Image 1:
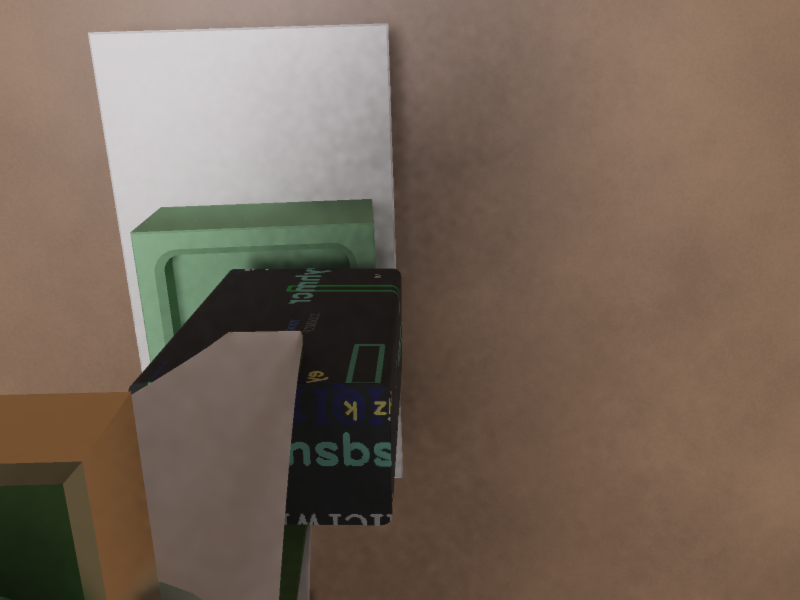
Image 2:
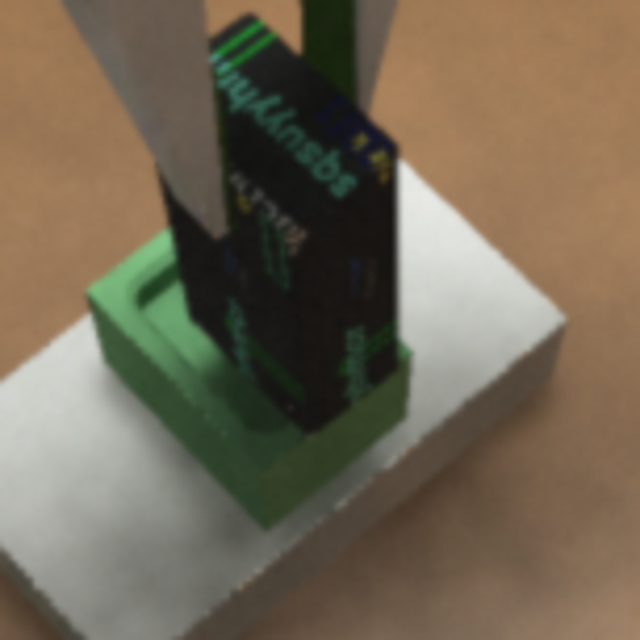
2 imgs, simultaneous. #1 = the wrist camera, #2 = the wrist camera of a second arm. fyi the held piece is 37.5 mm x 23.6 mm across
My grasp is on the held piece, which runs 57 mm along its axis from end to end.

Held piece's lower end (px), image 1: [316, 320]
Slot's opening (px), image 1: [260, 312]
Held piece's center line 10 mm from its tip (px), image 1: [309, 337]
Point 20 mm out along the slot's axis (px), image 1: [248, 346]
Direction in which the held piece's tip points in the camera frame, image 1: [0.03, -0.32, 0.95]
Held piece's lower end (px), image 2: [293, 340]
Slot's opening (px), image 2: [247, 319]
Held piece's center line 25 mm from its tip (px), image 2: [283, 254]
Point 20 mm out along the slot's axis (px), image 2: [242, 259]
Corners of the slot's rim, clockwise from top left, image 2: [126, 292], [232, 210], [371, 348], [263, 434]
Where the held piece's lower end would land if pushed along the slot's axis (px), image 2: [293, 362]
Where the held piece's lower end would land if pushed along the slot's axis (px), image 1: [318, 307]
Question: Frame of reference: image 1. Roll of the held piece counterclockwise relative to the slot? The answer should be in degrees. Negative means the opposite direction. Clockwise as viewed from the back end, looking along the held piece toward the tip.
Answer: -1.1
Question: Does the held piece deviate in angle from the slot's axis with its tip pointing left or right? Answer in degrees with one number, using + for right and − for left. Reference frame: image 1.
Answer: 4.5
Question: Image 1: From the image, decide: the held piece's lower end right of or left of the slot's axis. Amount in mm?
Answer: 12.4 mm right
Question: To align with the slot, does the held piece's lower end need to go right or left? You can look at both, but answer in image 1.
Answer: Left
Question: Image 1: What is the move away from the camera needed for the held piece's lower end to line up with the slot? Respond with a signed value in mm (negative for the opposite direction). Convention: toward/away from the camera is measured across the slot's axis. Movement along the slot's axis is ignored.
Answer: 4.6
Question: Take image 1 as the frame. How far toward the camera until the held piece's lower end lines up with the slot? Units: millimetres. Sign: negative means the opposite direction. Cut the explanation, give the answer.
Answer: -4.6
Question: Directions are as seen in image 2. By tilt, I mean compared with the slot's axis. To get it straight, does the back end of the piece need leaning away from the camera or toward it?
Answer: Toward the camera
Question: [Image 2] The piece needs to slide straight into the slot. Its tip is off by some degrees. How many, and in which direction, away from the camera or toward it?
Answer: 4.0 degrees, toward the camera.
